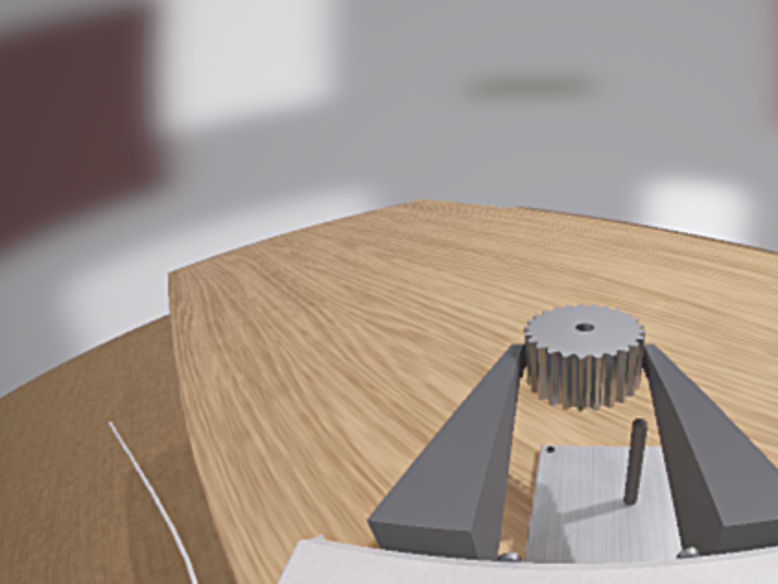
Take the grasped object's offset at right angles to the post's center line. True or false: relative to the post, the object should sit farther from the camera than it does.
False
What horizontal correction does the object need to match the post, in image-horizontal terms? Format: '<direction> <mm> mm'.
right 24 mm
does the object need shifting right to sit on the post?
yes
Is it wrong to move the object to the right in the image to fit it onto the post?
No
